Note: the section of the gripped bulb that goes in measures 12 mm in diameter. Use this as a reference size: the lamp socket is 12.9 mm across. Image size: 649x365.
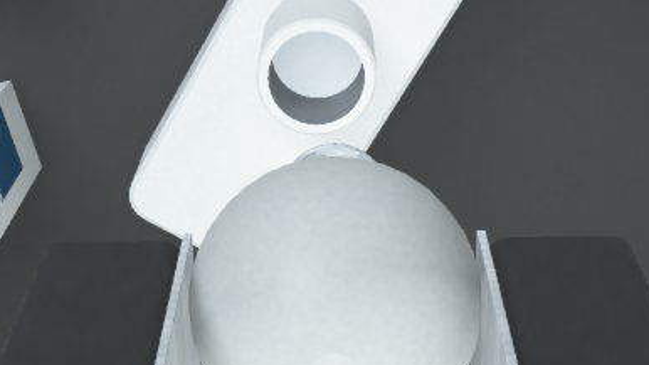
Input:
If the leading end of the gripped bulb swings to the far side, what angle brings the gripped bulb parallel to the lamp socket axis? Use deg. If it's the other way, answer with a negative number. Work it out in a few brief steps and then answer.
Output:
If it were straight, the gripped bulb would be seen about 22° from end-on
It's seen about 22° from end-on
Its tail end leans 22 - 22 = 0°
Answer: 0
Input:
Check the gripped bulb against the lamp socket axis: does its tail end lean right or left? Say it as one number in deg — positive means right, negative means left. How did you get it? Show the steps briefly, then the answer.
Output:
Leading end at [334, 191]
30 mm back along its center line: [334, 314]
If it were straight, that would be at [334, 314]
The difference has a component of 0.0 px left
At about 11.15 px/mm, that's 0.0 / 11.15 = 0.0 mm
Its tail end leans asin(0.0 / 30) = 0° that way
Answer: 0
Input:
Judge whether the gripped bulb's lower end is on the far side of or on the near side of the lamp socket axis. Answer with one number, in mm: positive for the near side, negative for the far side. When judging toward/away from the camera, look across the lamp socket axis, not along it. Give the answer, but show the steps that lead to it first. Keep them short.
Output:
Leading end at [334, 191], lamp socket at [316, 78]
Gap along the axis ≈ 32.5 mm
Pushed straight in, it lands at [334, 101]
Its miss has a component of 22.5 px to the far side
Scale that way ≈ 7.25 px/mm
Offset = 22.5 / 7.25 = 3.1 mm
Answer: -3.1
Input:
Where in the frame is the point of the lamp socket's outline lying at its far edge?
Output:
[315, 124]
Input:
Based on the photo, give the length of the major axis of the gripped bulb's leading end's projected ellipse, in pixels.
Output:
104 px
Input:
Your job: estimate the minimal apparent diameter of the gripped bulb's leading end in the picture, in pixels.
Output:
96 px
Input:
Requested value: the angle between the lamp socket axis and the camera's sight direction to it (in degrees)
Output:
17°
